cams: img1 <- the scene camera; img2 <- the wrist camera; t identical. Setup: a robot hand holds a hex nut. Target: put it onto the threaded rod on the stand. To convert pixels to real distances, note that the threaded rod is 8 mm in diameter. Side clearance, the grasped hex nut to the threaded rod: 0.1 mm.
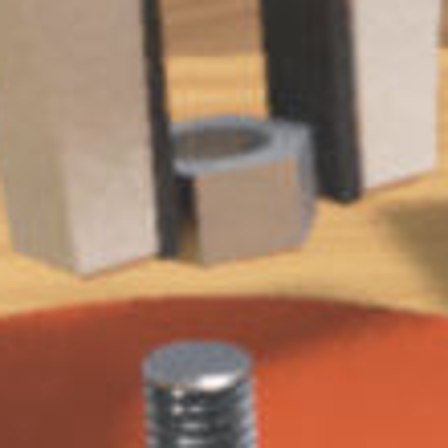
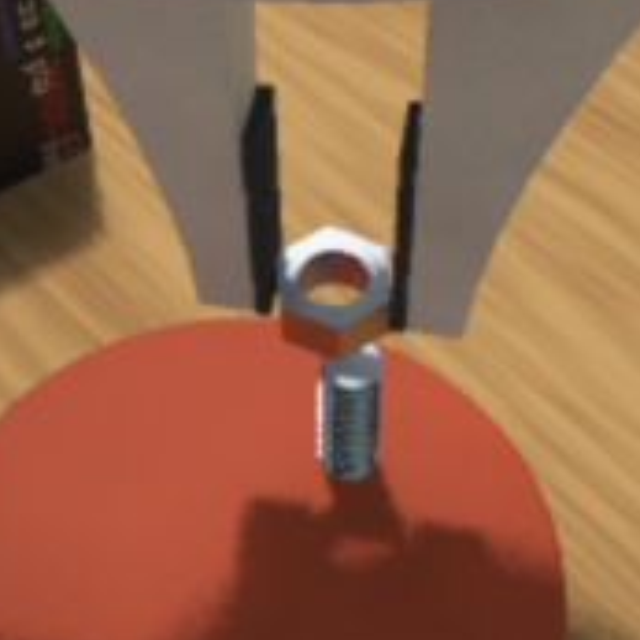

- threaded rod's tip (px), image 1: [197, 361]
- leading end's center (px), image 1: [220, 235]
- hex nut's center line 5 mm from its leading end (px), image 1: [215, 167]
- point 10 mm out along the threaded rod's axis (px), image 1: [189, 229]
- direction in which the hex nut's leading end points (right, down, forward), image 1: [0.10, 0.97, 0.22]
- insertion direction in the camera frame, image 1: [0.08, 0.96, 0.27]
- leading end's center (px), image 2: [333, 312]
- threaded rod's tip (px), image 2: [352, 362]
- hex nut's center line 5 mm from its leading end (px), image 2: [333, 286]
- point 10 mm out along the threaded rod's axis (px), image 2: [354, 310]
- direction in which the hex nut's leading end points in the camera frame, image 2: [0.00, 0.55, 0.84]
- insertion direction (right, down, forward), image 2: [-0.01, 0.59, 0.81]
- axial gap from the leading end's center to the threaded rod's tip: 9.0 mm
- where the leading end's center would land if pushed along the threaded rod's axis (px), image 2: [332, 358]
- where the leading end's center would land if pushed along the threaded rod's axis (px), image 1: [227, 352]
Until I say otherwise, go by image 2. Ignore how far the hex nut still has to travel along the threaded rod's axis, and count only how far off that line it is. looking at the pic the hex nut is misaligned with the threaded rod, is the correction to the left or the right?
to the right
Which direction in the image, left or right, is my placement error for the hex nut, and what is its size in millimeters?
Left, 2.5 mm
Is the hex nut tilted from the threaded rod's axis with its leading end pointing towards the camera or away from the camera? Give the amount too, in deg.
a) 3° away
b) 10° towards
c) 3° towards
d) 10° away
a
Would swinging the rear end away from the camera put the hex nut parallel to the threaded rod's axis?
yes
